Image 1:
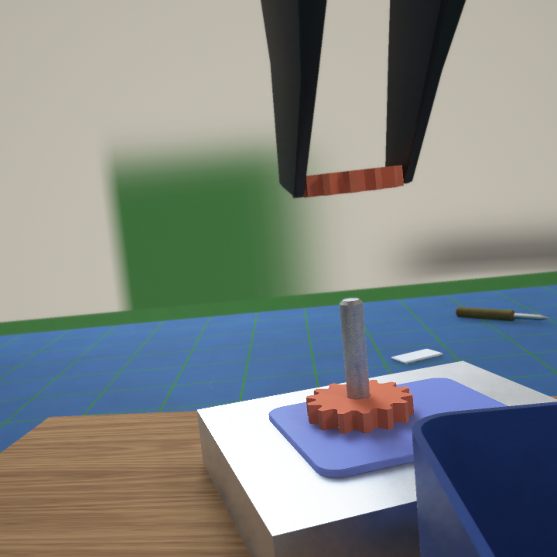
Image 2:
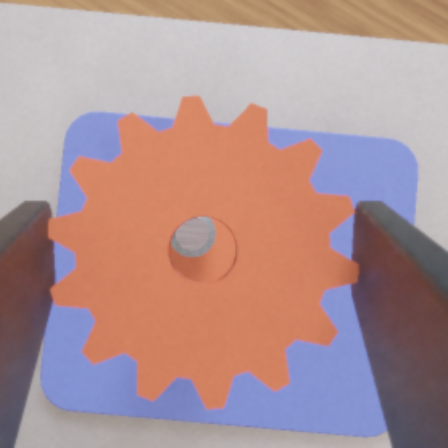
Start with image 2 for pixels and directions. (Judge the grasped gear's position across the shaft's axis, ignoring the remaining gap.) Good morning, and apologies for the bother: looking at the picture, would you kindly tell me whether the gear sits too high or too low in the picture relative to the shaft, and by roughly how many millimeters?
Too low, by 1.9 mm
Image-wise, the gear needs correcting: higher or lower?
Higher
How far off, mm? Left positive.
-1.4 mm
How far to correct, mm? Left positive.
1.4 mm
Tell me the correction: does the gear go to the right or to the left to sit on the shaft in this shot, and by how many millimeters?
To the left, 1.4 millimeters
